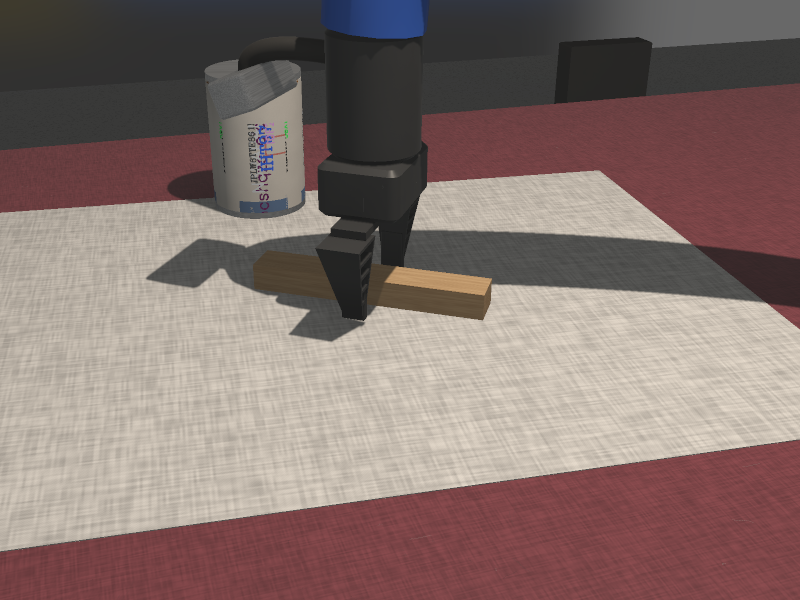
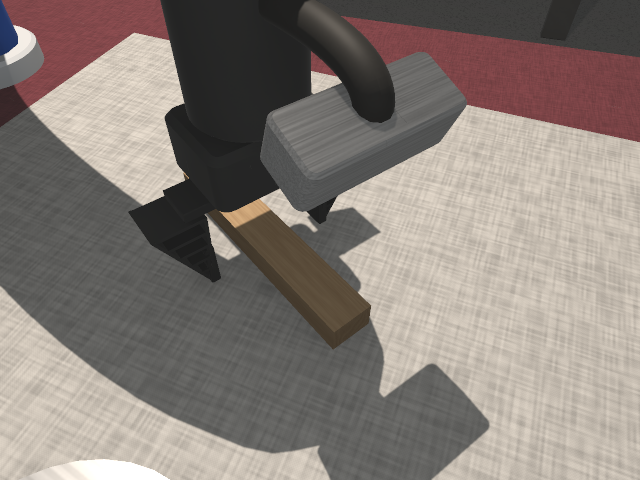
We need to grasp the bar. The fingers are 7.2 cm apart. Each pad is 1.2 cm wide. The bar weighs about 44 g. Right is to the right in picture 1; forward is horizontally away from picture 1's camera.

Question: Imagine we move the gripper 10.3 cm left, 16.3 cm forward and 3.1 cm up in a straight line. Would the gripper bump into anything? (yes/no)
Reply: yes
